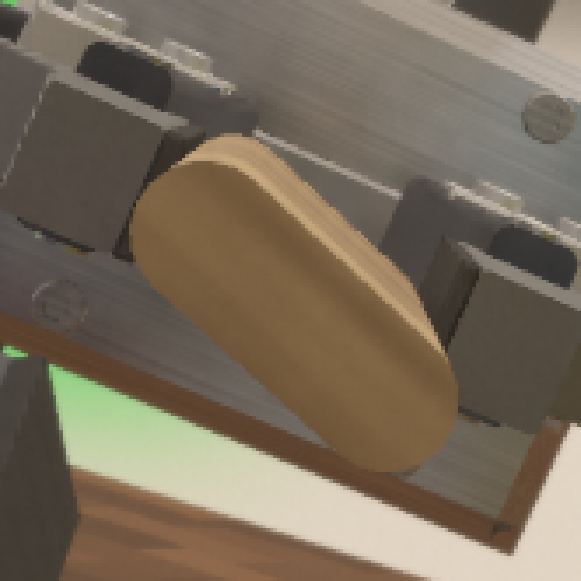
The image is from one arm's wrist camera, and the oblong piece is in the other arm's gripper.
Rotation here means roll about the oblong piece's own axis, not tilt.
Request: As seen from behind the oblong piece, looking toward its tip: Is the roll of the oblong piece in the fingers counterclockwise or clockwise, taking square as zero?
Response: counterclockwise
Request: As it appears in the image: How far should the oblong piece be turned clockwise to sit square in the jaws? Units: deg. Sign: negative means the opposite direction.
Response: -20
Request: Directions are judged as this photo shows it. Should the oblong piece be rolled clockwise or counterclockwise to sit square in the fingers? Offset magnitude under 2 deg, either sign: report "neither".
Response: counterclockwise
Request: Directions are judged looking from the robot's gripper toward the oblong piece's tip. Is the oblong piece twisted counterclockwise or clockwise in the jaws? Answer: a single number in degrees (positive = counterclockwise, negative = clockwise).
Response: 20
